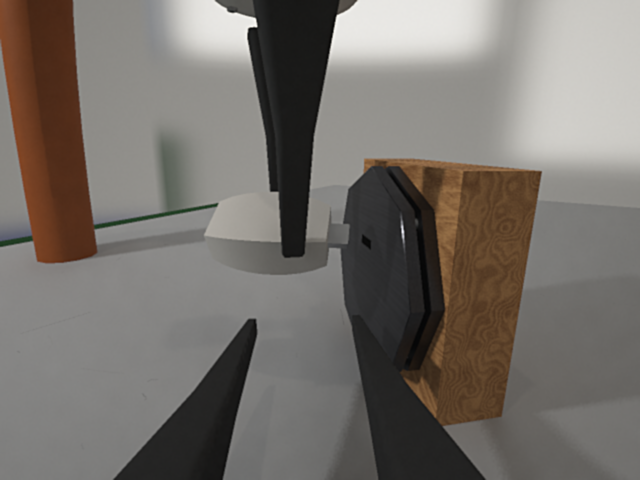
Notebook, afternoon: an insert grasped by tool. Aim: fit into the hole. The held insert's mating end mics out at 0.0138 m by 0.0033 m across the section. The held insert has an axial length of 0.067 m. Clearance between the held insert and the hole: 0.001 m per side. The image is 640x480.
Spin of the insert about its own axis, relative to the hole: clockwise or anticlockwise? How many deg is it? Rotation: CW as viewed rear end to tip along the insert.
31 degrees clockwise
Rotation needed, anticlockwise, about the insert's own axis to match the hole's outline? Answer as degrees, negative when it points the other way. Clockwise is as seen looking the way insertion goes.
31
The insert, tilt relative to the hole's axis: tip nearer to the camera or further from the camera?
nearer
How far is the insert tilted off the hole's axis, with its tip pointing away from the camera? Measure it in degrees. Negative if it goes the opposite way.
-18
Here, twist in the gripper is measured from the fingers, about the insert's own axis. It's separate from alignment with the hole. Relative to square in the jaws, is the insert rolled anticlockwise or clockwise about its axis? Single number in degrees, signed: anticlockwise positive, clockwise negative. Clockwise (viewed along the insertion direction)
-31
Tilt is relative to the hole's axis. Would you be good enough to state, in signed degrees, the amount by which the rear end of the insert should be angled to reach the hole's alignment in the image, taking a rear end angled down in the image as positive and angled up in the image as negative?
+5°
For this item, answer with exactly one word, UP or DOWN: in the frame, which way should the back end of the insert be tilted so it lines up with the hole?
DOWN
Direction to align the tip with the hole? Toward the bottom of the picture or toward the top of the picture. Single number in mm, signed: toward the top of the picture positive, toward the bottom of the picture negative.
-3.2
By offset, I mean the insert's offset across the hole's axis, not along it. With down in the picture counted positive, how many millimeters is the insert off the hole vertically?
-3.2 mm
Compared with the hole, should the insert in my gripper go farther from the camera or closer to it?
It should go farther from the camera.
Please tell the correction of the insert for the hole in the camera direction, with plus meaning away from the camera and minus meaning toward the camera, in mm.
+21.5 mm
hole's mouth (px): [366, 241]
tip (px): [348, 236]
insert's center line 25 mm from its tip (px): [298, 233]
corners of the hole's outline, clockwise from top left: [361, 233], [371, 240], [370, 250], [361, 242]
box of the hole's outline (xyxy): [361, 233, 371, 250]
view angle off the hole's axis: 71 degrees
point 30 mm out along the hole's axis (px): [313, 244]
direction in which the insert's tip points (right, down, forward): [0.99, 0.05, -0.11]
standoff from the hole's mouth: 16.3 mm
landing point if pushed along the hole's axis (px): [380, 234]
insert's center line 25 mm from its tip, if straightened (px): [298, 238]
